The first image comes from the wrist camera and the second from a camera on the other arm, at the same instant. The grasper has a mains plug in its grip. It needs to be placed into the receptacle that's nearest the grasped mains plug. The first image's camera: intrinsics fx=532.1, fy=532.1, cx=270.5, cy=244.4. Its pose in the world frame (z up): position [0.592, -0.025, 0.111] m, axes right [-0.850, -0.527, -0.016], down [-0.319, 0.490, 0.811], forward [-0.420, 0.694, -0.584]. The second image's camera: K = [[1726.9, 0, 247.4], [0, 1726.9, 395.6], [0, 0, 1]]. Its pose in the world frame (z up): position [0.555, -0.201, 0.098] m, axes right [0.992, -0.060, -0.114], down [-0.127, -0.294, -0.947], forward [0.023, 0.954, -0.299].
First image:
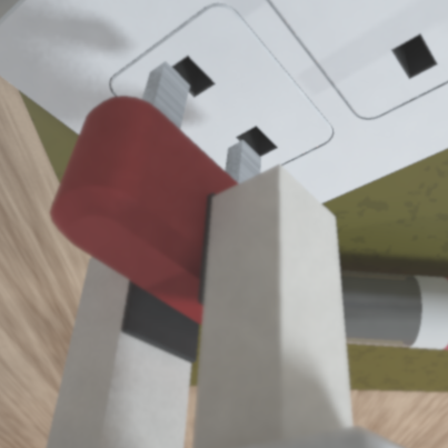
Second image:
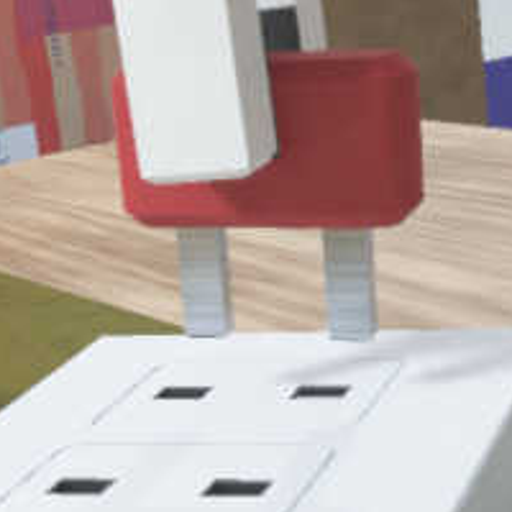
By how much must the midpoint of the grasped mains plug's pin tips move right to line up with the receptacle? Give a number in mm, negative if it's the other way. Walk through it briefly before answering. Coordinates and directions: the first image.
Leading end at (210, 116), receptacle at (226, 111)
Gap along the axis ≈ 9.3 mm
Pushed straight in, it lands at (213, 86)
Its miss has a component of 14.9 px left
Scale that way ≈ 4.76 px/mm
Offset = 14.9 / 4.76 = 3.1 mm
Answer: 3.1

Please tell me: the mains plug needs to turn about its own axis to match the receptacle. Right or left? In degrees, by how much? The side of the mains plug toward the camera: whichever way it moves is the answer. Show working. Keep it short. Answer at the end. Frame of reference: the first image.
Across its leading end, its midline runs from (158, 64) to (254, 160)
Matched to the receptacle, that would run from (158, 64) to (254, 160)
So it's rolled about 0°
Answer: 0°

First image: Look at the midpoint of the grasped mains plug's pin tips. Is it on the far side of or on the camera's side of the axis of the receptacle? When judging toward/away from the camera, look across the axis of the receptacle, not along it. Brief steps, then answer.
The first image: leading end at (210, 116), receptacle at (226, 111)
The second image: leading end at (281, 336), receptacle at (250, 392)
Let g be the gap along the axis, d the offset away from the first image's camera, and s the offset to the right in the first image
s ≈ -3.1 mm
In the first image it looks 1.3 mm out along the axis: 0.65 g + 0.76 d + 0.02 s = 1.3
In the second image it looks 7.6 mm out along the axis: 0.95 g + 0.27 d - 0.12 s = 7.6
Solving: g = 9.4 mm, d = -6.2 mm
Answer: camera's side

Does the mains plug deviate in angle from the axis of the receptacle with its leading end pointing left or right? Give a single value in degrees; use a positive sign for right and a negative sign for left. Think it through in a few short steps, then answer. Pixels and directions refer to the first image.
Leading end at (210, 116)
30 mm back along its center line: (190, 235)
If it were straight, that would be at (195, 240)
The difference has a component of 5.0 px left
At about 6.21 px/mm, that's 5.0 / 6.21 = 0.8 mm
Its rear end leans asin(0.8 / 30) = 2° that way, so its leading end points right
Answer: 2

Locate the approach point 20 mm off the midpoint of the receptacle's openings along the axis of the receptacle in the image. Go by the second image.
(235, 263)

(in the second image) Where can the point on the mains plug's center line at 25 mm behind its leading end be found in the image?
(268, 167)

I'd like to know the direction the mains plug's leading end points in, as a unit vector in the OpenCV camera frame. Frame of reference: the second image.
[0.08, 0.95, 0.32]

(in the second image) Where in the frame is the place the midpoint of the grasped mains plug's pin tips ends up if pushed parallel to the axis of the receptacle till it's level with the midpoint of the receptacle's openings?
(287, 397)

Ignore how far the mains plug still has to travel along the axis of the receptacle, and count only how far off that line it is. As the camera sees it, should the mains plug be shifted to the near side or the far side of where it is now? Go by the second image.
the far side

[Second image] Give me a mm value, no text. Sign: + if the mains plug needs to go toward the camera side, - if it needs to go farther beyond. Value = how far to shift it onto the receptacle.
-4.3

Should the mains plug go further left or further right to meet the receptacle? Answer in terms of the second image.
left

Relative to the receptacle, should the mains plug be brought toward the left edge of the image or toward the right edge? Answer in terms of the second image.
It should be brought toward the left edge.
